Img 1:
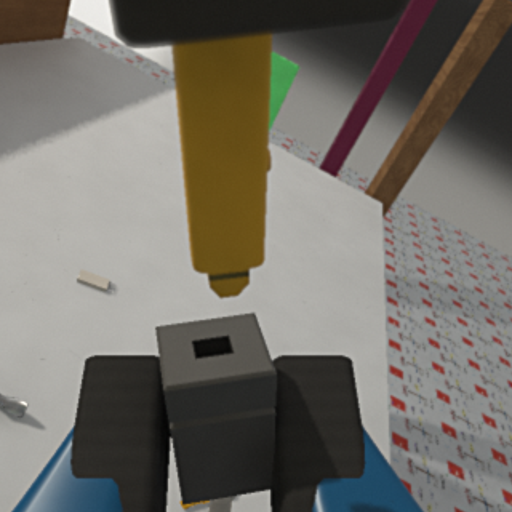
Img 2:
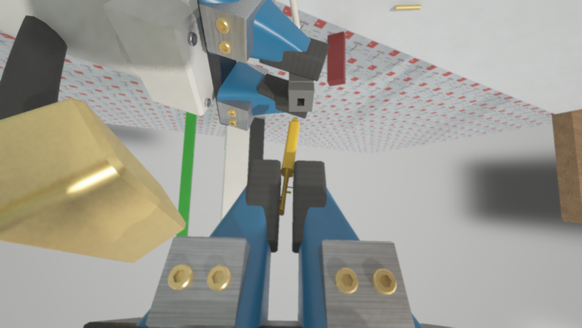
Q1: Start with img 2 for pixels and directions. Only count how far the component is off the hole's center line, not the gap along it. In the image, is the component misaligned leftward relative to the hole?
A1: Yes
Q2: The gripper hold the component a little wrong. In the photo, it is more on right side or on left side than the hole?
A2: Left side
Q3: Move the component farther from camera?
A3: No
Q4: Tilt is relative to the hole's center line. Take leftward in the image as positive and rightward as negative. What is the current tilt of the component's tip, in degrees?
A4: -6°
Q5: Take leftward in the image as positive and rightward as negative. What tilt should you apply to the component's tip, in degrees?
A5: 6°
